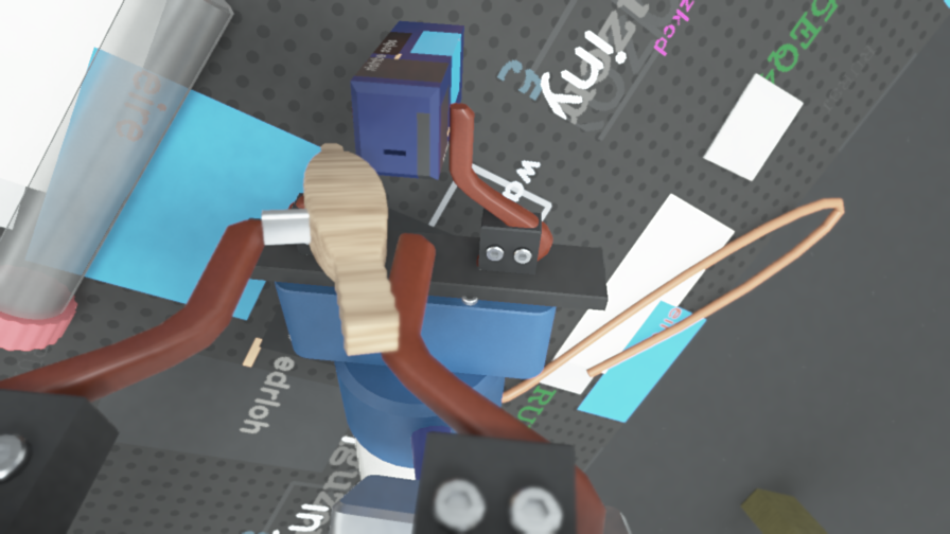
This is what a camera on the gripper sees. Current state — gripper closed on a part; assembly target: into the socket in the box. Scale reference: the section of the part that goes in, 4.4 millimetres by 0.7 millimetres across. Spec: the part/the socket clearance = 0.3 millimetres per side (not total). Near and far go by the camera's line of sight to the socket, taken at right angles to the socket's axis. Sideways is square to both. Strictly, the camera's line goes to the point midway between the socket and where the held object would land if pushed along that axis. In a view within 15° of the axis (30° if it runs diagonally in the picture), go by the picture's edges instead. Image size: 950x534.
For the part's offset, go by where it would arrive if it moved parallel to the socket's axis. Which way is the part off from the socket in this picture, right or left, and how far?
Left, 12 mm

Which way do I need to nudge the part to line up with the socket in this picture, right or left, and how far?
Right, 12 mm
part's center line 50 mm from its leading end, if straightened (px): [229, 289]

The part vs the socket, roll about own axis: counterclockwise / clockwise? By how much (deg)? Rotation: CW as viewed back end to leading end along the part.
clockwise, 4°
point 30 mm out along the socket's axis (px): [361, 224]
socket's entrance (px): [394, 152]
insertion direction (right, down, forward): [0.08, -0.58, 0.81]
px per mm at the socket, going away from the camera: 4.1
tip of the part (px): [330, 144]

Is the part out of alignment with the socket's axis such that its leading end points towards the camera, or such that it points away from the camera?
away
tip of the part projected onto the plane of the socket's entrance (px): [334, 139]
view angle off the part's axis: 23°

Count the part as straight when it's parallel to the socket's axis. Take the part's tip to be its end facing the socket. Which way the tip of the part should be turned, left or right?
It should be turned to the right.
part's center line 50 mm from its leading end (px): [360, 280]
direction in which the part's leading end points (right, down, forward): [-0.28, -0.56, 0.78]
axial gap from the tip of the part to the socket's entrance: 2 mm

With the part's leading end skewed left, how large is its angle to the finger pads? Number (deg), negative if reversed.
21
